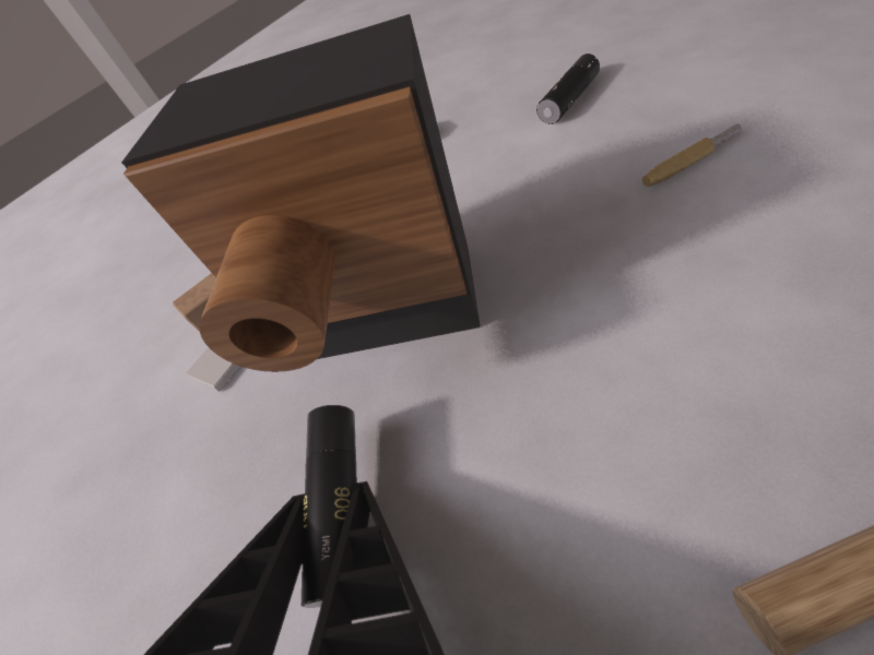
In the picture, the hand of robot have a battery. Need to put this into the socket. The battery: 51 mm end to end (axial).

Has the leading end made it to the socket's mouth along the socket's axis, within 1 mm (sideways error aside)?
Yes
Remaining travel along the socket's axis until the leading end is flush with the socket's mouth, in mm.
0.8 mm
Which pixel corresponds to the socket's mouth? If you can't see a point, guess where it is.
[263, 339]
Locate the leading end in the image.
[331, 414]
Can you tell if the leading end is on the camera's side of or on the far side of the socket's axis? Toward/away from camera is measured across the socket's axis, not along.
Far side
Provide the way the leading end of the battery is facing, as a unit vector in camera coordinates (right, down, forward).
[-0.14, -0.79, 0.60]
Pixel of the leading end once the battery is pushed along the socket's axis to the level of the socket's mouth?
[331, 412]
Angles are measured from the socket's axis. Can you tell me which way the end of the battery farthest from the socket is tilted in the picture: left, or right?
Right
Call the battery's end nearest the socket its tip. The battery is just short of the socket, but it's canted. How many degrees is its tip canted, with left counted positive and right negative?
+6°
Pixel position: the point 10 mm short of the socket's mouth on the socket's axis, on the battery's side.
[255, 373]
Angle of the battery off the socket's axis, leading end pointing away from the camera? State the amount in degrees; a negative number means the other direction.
-1
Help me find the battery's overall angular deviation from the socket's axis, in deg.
6°
